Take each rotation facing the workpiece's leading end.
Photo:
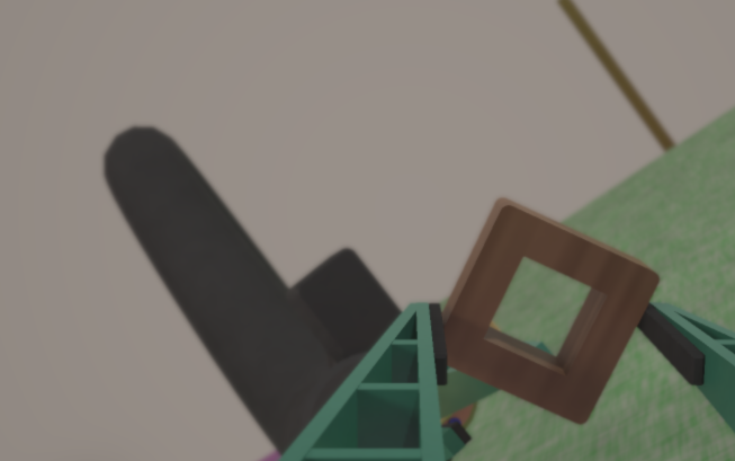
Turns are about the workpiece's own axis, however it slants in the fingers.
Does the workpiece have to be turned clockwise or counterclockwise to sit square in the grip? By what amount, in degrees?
24.8 degrees clockwise
